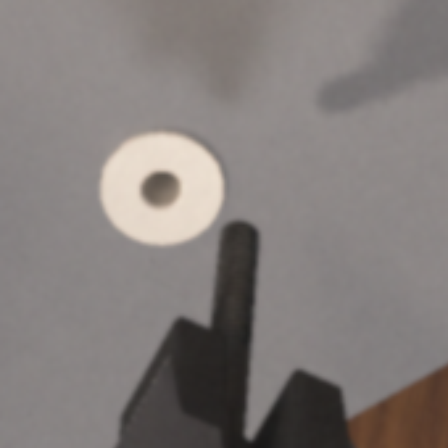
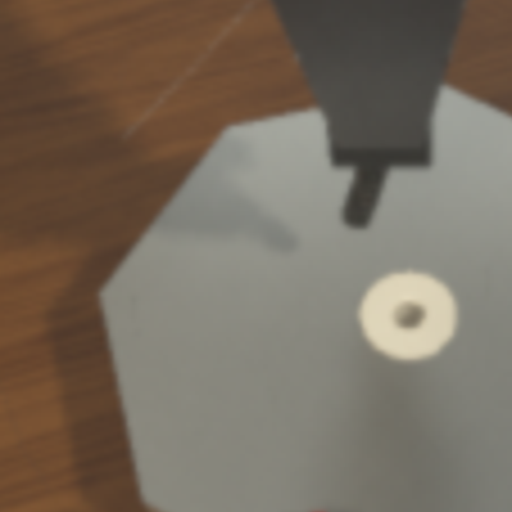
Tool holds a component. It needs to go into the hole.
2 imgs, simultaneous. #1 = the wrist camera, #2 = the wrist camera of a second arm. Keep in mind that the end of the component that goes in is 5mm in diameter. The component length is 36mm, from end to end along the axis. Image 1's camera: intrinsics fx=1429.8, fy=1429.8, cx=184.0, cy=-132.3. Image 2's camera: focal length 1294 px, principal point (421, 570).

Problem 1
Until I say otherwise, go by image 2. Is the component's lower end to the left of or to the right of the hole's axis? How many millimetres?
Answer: 8.1 mm left
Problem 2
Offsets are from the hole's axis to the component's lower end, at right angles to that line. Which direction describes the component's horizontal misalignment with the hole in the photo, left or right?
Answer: Left
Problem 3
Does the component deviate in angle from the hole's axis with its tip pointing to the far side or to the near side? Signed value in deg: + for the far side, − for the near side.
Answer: 1
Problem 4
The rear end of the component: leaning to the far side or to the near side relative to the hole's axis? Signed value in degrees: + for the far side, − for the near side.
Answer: -1
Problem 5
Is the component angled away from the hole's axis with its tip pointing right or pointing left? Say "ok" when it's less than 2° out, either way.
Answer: left
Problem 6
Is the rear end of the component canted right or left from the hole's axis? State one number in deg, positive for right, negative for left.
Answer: 13
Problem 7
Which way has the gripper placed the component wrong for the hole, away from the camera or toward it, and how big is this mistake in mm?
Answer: Away from the camera, 6.7 mm.
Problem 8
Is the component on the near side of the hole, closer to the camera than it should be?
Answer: No
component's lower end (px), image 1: (240, 234)
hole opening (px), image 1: (162, 190)
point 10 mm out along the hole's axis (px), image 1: (162, 229)
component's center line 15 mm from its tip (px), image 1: (231, 327)
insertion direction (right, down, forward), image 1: [-0.01, -0.28, 0.96]
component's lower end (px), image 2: (356, 217)
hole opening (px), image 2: (408, 314)
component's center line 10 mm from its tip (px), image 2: (368, 181)
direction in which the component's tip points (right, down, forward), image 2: [-0.23, 0.30, 0.93]
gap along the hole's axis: 19.4 mm
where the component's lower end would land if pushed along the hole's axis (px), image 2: (360, 281)
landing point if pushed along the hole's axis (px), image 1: (232, 158)
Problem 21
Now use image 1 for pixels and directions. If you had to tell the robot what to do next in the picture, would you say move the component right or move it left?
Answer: I'd say move it left.
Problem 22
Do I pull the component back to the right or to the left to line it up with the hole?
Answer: left
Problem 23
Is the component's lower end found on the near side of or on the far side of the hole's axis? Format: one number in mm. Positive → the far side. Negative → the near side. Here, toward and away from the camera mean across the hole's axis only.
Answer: -4.2
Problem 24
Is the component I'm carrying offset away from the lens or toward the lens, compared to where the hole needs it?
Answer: It's offset toward the lens.
